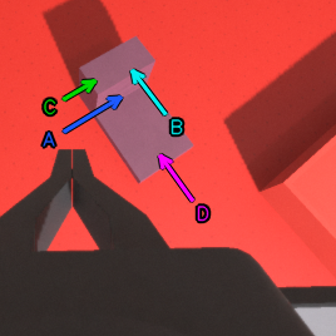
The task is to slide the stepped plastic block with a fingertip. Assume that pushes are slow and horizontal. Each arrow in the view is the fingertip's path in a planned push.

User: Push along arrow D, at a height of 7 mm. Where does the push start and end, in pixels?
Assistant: From (192, 200) to (160, 156)

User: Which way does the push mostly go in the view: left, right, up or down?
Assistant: up

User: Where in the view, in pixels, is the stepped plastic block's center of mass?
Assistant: (124, 96)

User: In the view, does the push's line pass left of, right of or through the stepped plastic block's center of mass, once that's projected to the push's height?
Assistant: Through it

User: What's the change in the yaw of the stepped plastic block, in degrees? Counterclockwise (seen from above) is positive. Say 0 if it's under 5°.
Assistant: 0
